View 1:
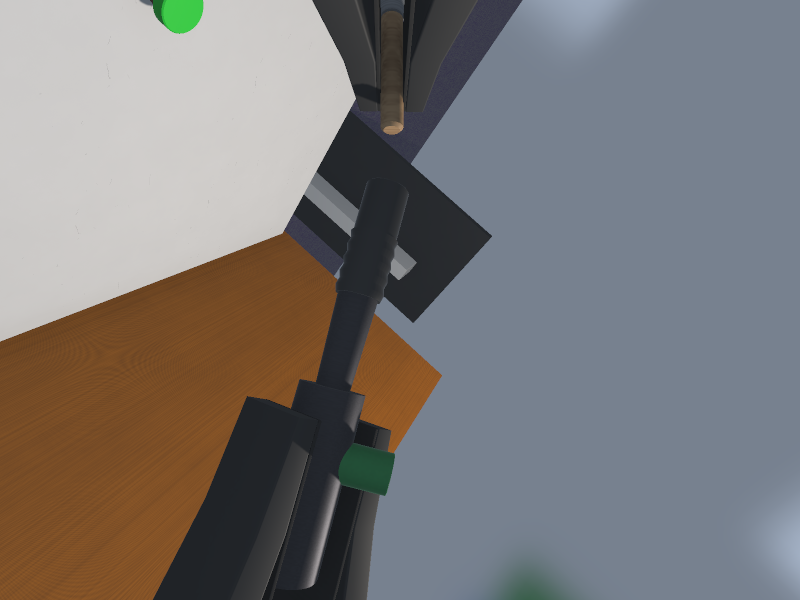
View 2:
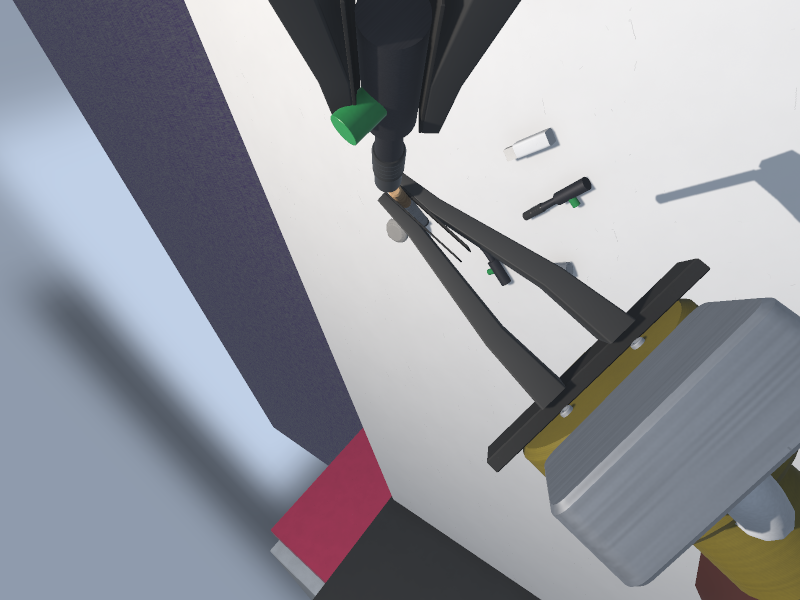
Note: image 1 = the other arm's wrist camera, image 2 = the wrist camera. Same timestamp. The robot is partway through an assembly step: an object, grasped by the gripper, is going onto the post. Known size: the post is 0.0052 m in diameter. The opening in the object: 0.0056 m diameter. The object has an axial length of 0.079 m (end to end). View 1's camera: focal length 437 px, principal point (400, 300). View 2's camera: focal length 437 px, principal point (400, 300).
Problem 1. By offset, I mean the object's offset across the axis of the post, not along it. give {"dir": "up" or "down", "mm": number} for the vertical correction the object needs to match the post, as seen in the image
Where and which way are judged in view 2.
{"dir": "down", "mm": 1}
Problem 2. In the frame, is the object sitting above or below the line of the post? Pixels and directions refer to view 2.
Above
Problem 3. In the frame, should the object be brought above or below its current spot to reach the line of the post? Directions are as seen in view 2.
Below
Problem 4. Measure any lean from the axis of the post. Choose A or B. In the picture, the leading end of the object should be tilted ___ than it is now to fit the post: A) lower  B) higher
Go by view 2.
B
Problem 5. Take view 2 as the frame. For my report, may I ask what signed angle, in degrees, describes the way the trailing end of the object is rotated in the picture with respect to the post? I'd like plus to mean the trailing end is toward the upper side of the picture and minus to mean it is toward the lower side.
+9°
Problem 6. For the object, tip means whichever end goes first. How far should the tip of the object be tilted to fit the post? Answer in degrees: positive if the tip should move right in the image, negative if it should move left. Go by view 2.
+12°
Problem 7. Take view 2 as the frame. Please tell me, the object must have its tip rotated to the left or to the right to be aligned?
To the right.
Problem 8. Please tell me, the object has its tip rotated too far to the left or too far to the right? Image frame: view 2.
Too far to the left.
